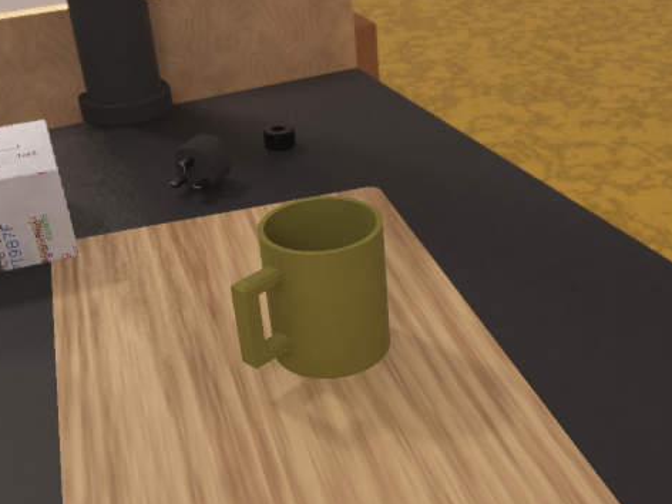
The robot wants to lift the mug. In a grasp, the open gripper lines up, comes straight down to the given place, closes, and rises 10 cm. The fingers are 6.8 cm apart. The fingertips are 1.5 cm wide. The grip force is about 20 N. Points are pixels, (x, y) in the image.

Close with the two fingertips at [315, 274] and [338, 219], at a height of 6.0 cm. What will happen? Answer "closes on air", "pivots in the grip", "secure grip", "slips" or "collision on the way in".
secure grip
